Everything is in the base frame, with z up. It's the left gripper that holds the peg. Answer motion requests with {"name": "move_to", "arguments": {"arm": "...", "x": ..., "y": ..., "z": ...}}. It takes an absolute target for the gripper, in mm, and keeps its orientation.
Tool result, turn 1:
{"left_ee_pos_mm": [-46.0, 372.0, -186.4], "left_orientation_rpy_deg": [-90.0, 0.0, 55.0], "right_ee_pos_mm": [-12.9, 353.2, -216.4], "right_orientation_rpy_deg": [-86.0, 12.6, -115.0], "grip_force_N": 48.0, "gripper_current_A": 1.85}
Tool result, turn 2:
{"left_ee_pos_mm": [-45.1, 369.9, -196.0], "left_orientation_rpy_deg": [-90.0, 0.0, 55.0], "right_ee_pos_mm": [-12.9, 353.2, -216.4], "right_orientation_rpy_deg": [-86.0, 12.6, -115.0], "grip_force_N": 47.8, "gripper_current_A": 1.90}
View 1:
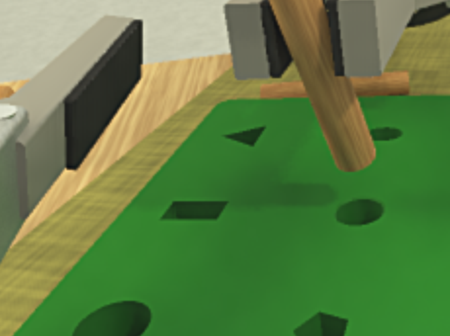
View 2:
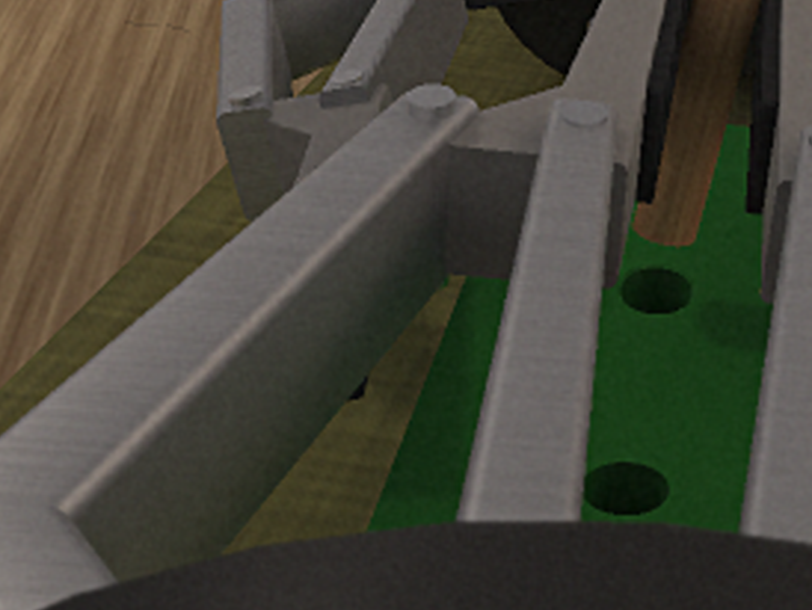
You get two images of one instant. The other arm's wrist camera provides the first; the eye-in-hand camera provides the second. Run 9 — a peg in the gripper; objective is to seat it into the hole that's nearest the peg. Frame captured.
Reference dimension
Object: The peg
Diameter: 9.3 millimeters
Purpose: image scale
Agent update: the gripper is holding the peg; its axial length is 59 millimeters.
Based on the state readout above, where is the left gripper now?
[-45.1, 369.9, -196.0]

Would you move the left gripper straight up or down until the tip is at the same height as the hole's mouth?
{"name": "move_to", "arguments": {"arm": "left", "x": -45.1, "y": 369.9, "z": -208.0}}

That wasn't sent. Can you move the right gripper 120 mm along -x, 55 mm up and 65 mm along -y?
{"name": "move_to", "arguments": {"arm": "right", "x": -132.9, "y": 288.2, "z": -161.4}}
